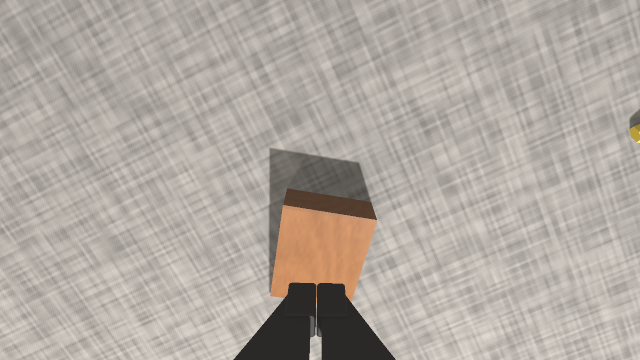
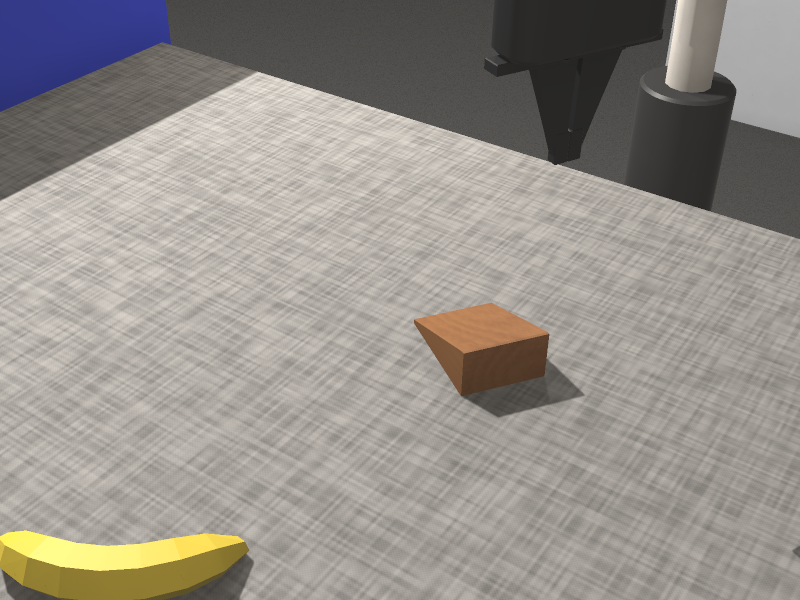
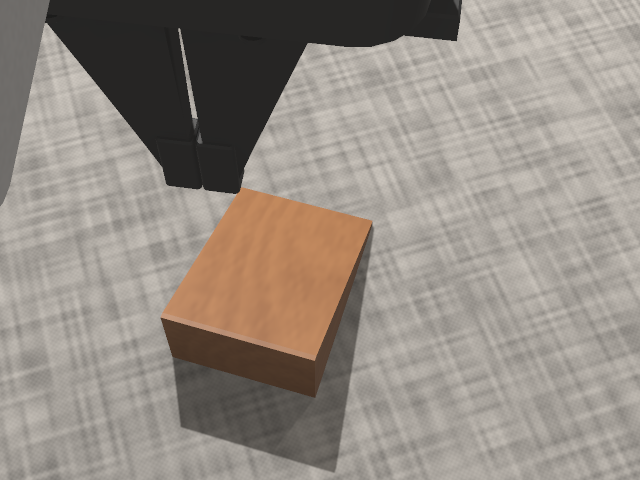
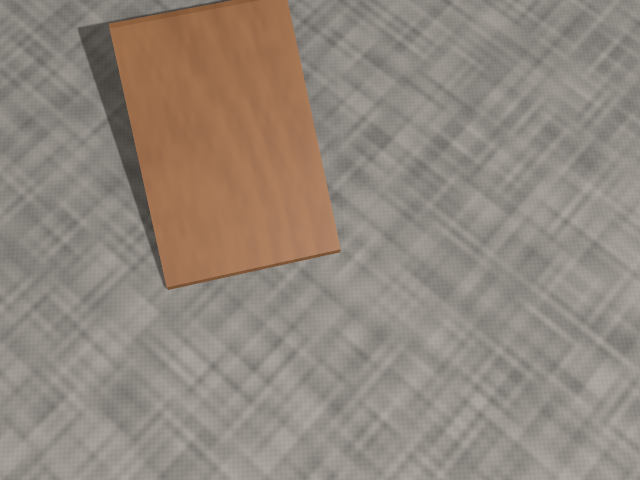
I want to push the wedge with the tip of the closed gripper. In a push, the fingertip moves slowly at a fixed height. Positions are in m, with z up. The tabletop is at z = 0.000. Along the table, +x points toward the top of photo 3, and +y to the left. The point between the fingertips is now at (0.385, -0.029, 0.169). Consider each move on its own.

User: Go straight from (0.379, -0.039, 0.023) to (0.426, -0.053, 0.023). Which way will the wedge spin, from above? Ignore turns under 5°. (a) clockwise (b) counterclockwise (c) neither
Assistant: b

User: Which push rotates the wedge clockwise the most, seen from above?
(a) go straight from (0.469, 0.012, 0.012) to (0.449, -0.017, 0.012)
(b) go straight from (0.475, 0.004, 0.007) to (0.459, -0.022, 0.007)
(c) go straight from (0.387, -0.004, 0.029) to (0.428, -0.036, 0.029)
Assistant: (b)

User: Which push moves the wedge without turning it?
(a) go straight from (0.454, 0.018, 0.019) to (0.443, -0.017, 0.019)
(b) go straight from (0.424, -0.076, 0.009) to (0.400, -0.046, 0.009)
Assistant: (a)

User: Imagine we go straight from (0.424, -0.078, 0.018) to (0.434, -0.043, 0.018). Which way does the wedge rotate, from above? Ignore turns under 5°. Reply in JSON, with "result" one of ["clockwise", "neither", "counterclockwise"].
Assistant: {"result": "neither"}

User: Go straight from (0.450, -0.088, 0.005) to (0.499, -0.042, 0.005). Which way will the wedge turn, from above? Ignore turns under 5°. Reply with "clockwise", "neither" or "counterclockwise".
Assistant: counterclockwise

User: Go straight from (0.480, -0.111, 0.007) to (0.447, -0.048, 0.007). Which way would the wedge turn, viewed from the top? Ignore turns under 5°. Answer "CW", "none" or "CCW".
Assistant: CCW

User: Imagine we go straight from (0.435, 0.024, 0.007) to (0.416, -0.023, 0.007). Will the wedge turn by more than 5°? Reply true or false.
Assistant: true

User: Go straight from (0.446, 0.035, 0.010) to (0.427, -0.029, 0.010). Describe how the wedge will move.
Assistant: It slides, and turns counterclockwise by about 30° (seen from above).
